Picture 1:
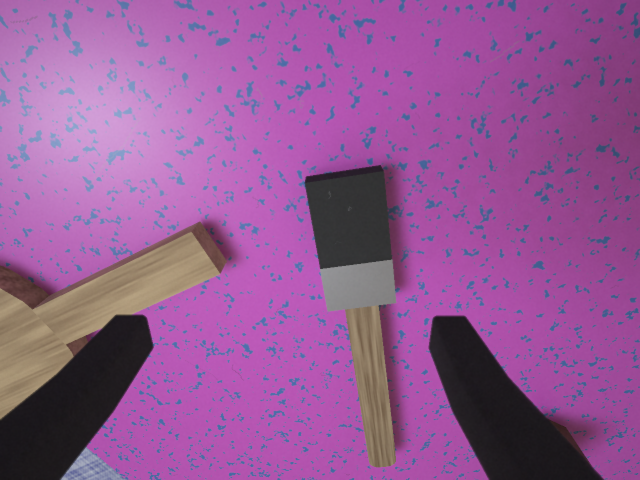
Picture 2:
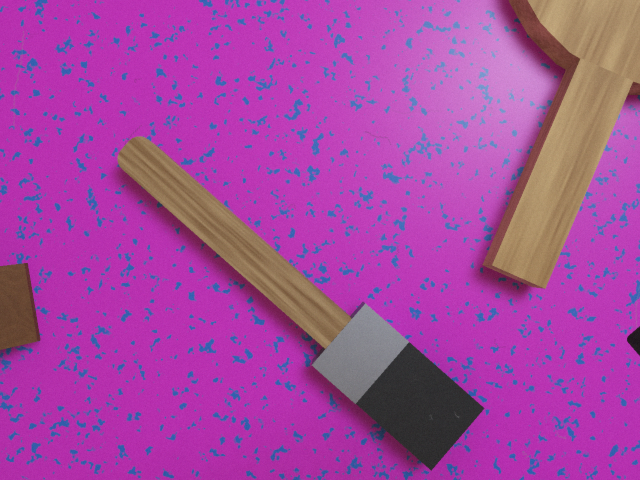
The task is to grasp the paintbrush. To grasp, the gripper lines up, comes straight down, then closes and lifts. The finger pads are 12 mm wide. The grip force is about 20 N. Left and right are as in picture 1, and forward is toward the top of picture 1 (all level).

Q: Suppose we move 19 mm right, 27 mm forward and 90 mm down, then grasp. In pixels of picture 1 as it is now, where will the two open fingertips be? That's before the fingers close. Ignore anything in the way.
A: (262, 162) and (429, 162)

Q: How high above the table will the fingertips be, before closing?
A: 8 mm

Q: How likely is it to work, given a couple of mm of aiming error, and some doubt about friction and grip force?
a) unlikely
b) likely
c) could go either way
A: a
